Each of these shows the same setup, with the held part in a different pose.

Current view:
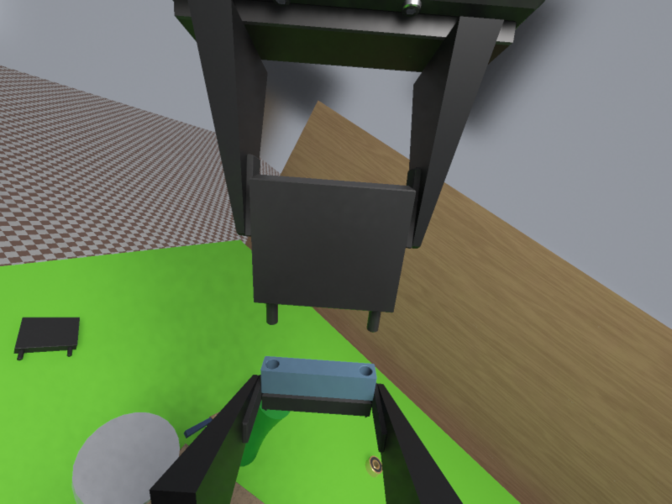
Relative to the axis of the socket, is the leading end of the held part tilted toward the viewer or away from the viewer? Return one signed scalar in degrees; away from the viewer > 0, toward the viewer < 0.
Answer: 0
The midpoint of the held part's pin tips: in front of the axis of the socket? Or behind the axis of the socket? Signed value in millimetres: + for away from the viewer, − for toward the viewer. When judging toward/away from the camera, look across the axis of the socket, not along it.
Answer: 0
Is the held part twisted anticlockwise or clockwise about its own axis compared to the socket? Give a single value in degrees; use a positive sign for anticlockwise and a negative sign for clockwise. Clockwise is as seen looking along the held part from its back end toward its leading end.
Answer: 0
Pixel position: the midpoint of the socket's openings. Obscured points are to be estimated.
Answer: (319, 367)
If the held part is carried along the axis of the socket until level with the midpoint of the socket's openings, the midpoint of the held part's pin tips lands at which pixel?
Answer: (319, 367)
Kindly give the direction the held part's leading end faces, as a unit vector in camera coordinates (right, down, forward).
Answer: [-0.07, 0.92, 0.39]

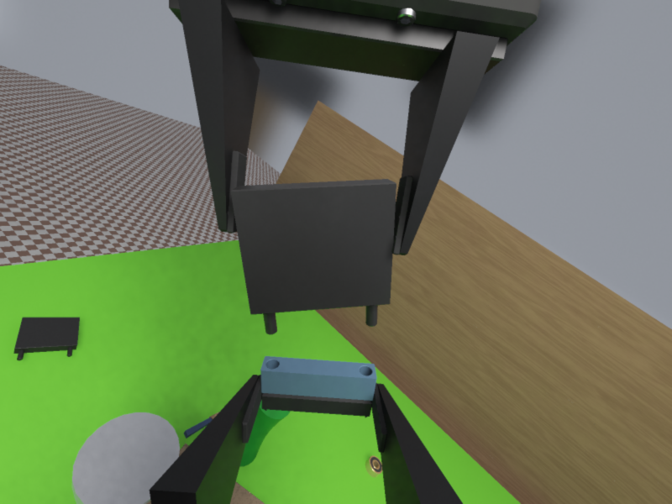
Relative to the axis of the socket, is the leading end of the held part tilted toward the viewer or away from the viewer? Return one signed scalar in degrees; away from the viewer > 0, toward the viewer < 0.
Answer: -1
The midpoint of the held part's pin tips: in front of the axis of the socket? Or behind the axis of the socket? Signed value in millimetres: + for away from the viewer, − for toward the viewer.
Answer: 0
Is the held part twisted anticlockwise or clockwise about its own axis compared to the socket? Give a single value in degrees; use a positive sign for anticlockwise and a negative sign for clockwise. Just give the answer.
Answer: +6
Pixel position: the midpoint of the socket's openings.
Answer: (319, 367)
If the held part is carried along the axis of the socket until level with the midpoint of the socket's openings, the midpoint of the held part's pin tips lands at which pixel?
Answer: (319, 367)
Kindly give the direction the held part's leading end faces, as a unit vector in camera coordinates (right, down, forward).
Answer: [0.03, 0.92, 0.38]

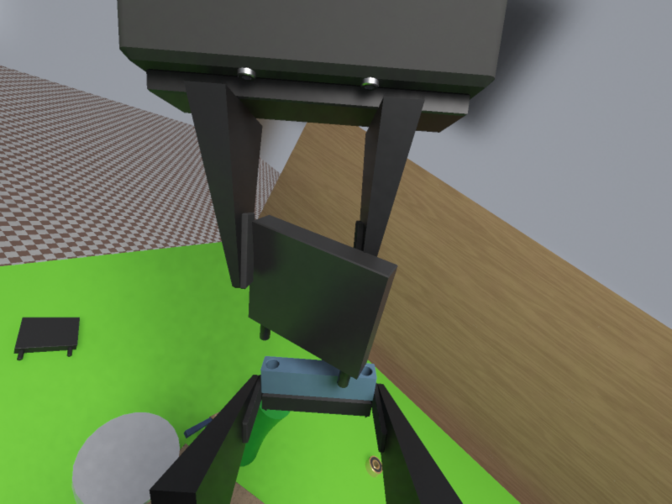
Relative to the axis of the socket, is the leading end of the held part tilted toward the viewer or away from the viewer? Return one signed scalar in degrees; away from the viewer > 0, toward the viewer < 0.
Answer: +6
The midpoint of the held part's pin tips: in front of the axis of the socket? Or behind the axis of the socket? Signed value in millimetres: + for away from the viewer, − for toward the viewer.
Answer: +1
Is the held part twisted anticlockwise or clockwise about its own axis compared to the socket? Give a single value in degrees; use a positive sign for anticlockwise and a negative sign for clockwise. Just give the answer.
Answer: -27
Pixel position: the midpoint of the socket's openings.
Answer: (319, 367)
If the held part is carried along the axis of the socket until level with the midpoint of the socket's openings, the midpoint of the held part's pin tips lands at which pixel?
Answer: (301, 364)
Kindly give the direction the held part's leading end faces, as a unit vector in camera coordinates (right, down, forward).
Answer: [-0.16, 0.87, 0.47]

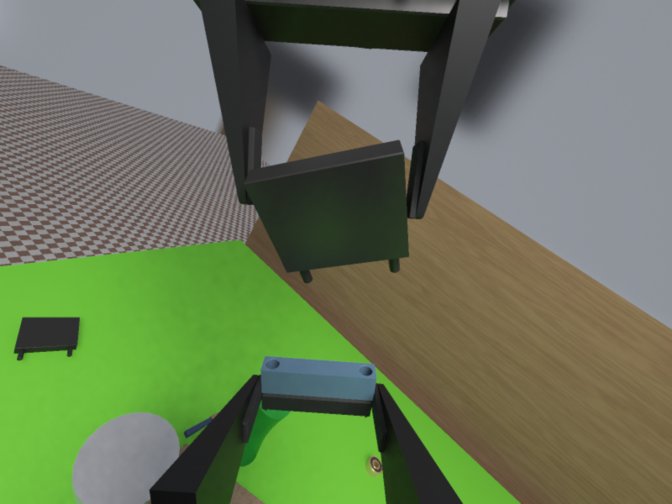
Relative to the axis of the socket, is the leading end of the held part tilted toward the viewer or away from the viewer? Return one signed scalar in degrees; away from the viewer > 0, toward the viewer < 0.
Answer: +23
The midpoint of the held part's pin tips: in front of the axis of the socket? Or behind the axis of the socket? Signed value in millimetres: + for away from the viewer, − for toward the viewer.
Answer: +23
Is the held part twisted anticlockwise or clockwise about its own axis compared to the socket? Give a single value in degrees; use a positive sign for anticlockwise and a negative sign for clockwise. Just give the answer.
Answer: -2
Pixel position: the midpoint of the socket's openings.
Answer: (319, 367)
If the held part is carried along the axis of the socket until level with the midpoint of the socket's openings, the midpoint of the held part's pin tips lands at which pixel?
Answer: (343, 334)
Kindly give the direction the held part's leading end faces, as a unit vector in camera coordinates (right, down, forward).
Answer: [0.22, 0.70, 0.68]
